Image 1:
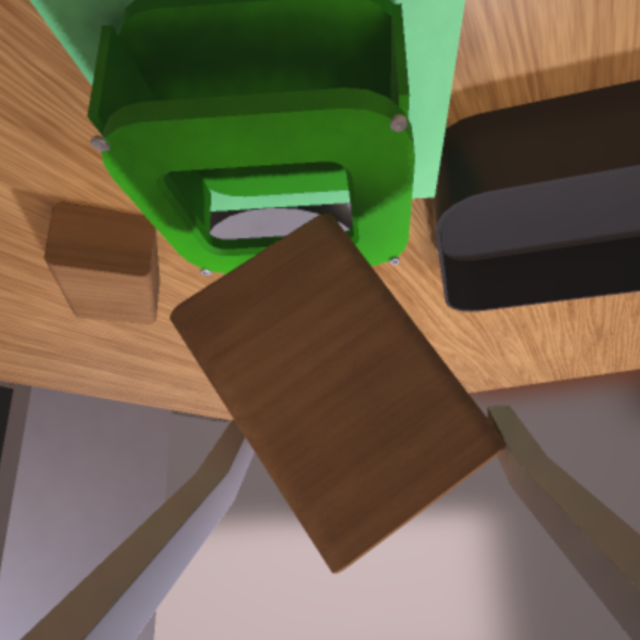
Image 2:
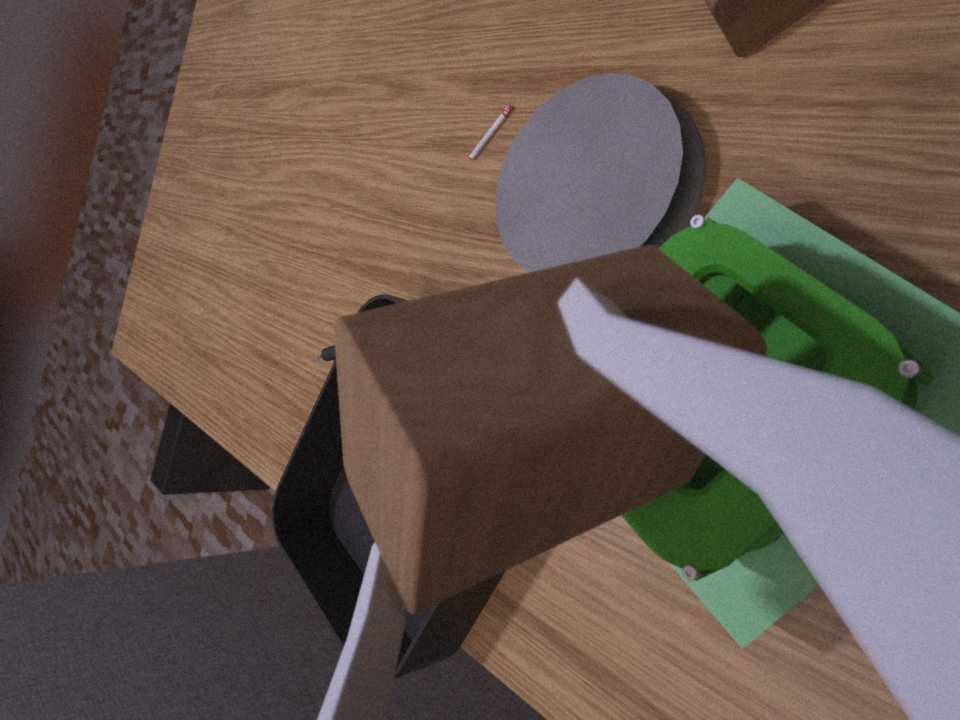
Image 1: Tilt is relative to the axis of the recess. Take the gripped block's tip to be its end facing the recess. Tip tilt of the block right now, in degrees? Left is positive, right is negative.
+32°
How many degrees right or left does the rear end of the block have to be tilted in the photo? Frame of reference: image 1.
32° left.
